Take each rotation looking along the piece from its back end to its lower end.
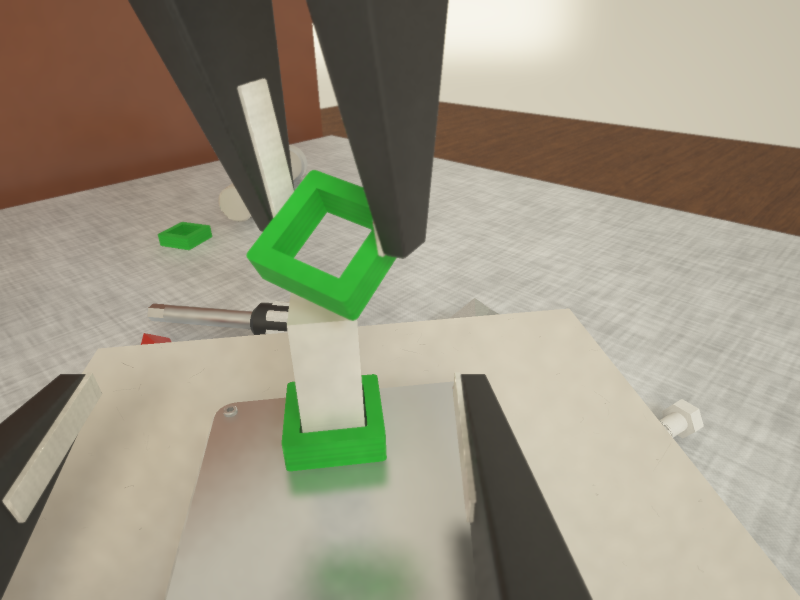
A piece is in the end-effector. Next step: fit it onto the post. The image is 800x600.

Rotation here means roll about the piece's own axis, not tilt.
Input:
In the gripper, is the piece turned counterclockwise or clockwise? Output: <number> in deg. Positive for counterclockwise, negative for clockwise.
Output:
-4
